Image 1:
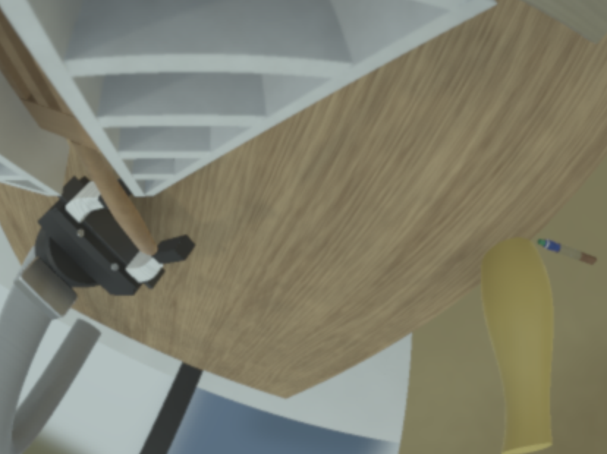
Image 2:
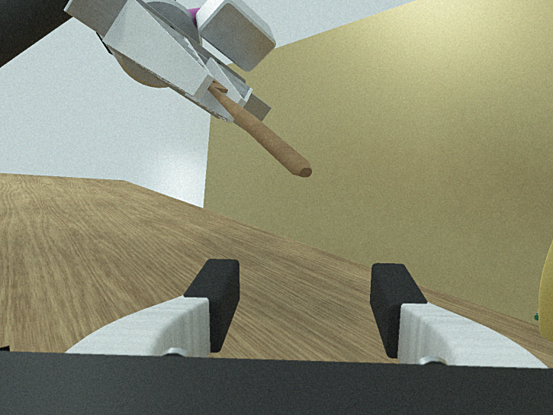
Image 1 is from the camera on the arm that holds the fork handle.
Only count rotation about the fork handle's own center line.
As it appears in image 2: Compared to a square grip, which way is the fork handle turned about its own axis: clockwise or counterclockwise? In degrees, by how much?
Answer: 23° counterclockwise
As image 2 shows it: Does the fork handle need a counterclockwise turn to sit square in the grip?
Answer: no
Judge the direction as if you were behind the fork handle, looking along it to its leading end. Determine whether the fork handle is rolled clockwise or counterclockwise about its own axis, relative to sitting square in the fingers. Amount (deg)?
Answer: 23° clockwise
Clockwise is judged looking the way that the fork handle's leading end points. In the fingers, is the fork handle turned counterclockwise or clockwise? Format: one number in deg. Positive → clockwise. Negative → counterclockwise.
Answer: 23
